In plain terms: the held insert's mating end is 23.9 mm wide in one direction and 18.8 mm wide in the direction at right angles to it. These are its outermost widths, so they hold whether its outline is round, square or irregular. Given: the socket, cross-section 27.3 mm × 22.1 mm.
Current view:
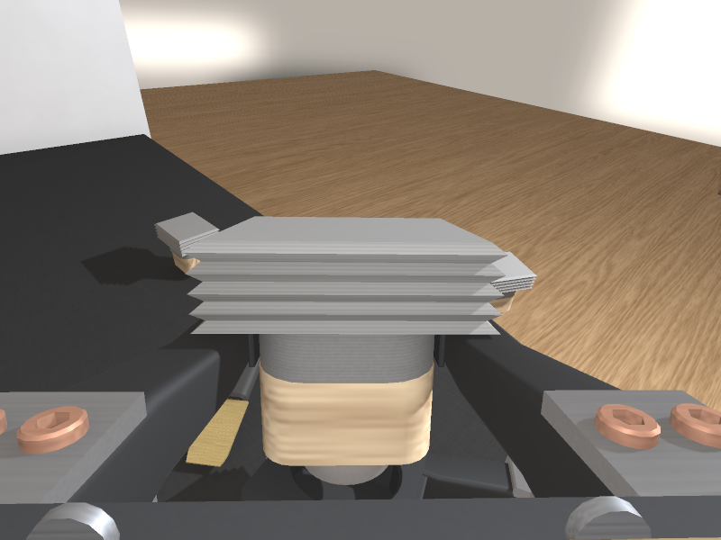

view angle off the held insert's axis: 52 deg
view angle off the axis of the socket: 51 deg
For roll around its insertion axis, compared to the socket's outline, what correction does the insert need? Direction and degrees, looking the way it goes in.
Clockwise 20°
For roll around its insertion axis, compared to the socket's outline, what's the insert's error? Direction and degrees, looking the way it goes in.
Counterclockwise 20°
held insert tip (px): [346, 451]
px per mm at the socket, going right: 4.0
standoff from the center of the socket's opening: 2.4 mm
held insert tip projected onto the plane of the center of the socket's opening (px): [345, 459]
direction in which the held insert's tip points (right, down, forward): [-0.01, 0.97, 0.23]
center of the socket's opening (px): [346, 464]
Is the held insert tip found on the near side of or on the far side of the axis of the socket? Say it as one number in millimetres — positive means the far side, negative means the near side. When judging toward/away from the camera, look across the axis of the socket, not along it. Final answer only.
+1.6
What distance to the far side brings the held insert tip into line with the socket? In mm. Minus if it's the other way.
-1.6
